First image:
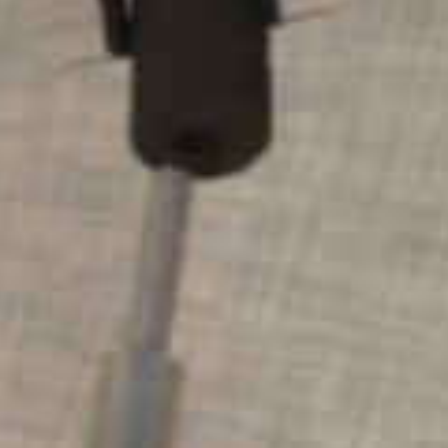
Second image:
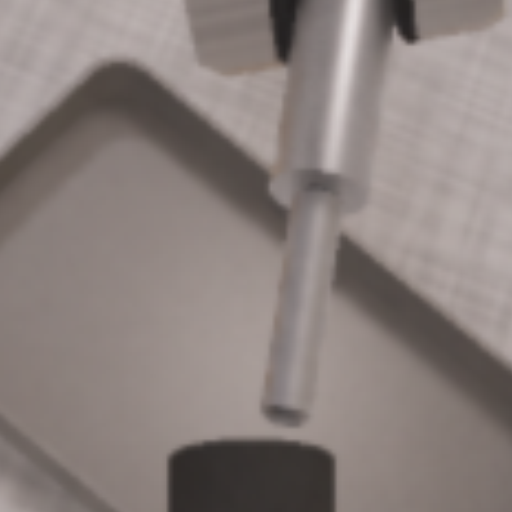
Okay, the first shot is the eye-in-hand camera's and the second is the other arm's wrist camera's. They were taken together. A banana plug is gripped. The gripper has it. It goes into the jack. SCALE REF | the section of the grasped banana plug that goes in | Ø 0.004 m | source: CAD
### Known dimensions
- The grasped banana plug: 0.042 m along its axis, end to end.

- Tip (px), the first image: [173, 174]
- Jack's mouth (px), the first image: [200, 142]
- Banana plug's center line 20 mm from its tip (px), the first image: [139, 387]
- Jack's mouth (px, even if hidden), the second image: [251, 456]
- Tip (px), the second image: [284, 421]
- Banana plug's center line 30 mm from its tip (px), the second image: [341, 46]
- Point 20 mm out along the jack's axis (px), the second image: [251, 198]
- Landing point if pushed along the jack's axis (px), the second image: [284, 456]
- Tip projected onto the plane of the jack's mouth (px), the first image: [173, 148]
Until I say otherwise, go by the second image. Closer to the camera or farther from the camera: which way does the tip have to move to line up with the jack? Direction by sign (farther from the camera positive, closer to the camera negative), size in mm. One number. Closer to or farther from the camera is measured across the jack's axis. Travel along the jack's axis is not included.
0
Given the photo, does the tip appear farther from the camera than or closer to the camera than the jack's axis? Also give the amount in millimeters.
0 mm
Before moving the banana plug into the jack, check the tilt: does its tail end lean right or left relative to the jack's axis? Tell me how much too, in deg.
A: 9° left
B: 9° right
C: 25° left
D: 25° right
B
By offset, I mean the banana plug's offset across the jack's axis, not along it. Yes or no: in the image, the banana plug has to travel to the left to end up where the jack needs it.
Yes
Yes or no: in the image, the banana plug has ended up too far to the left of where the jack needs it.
No
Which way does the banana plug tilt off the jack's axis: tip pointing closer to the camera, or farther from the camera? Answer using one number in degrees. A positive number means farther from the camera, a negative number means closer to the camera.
-1
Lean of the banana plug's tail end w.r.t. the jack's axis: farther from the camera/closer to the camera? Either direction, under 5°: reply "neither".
neither
